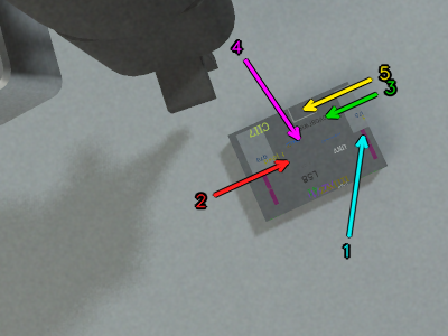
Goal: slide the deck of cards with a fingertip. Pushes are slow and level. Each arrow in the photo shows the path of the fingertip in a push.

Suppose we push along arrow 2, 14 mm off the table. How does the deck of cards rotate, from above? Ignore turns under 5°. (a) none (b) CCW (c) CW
a
